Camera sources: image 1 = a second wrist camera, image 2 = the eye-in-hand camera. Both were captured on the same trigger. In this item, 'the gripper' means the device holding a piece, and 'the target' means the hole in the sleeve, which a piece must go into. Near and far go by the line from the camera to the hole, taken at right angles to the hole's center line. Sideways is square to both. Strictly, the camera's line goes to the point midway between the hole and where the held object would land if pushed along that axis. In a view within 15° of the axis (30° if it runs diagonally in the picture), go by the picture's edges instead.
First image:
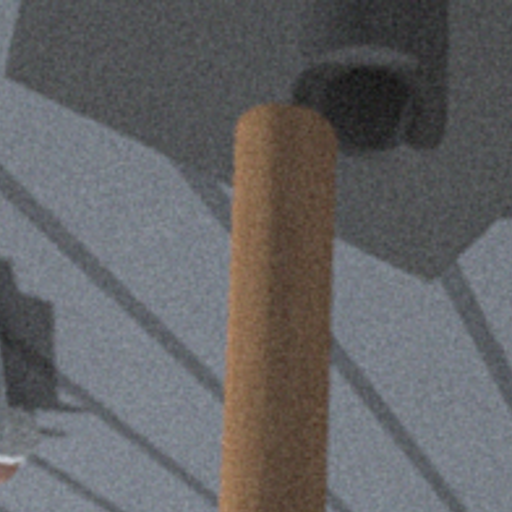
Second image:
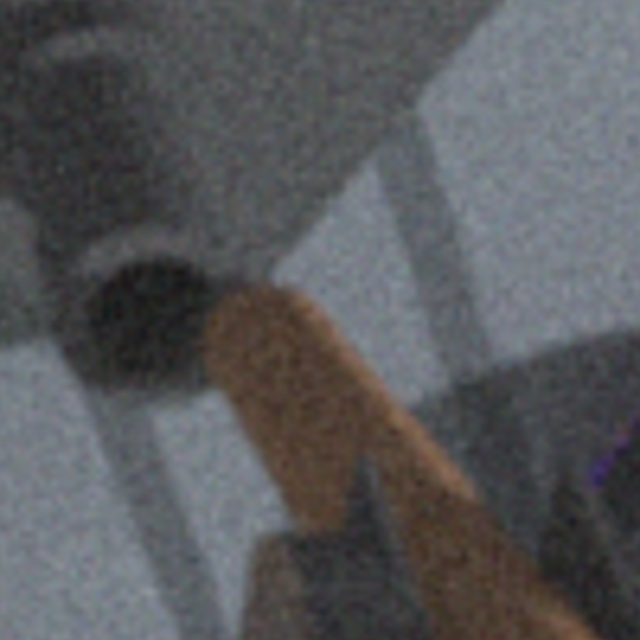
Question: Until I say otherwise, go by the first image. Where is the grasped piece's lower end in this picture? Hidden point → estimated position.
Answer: (287, 137)

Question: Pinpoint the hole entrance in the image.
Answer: (370, 116)

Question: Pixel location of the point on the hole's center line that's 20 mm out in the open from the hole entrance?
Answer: (362, 291)

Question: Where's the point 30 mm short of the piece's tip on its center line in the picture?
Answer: (275, 449)

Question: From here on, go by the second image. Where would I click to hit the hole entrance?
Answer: (154, 320)

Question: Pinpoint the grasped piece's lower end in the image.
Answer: (267, 345)

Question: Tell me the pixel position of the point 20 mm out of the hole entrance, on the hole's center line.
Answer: (196, 455)

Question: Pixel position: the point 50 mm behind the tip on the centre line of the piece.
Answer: (450, 609)

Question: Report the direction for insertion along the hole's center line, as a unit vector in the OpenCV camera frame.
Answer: [0.00, -0.41, 0.91]

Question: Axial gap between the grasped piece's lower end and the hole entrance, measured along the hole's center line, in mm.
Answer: 3 mm

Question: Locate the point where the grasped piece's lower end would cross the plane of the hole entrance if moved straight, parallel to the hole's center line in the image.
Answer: (259, 325)

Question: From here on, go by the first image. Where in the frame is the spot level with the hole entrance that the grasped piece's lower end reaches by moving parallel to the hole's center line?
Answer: (289, 110)

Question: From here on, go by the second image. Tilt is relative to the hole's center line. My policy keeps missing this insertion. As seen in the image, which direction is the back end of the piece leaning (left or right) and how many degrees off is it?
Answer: Right, 4 degrees

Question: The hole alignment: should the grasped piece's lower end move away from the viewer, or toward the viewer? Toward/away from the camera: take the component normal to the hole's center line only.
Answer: toward

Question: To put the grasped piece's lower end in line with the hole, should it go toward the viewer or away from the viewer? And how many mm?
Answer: toward, 3 mm

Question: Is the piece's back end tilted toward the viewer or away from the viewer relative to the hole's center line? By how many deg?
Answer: toward, 10°
